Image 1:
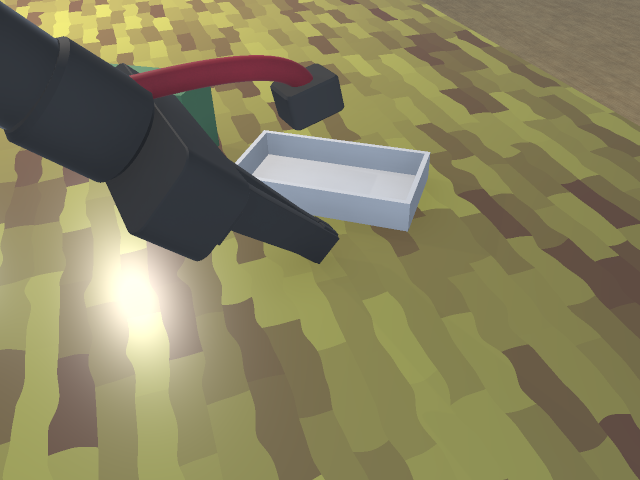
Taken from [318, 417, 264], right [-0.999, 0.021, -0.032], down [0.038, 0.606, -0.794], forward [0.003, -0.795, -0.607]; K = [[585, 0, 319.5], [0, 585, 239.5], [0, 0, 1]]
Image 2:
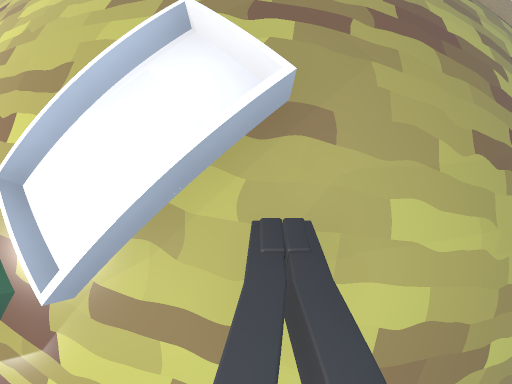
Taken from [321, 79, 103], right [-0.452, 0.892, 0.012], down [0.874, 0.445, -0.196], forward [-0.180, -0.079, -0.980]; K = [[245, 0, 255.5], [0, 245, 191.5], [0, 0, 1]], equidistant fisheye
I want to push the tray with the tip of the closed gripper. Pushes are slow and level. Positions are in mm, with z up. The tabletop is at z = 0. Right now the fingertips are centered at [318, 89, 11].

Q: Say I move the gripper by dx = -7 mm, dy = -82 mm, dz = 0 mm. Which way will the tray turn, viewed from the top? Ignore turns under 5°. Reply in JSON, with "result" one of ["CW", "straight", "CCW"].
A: {"result": "straight"}
